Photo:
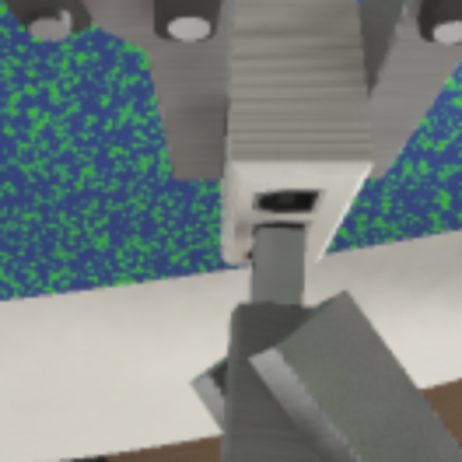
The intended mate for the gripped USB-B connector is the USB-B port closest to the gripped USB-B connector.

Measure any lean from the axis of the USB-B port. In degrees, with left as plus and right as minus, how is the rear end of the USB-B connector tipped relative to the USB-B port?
+5°
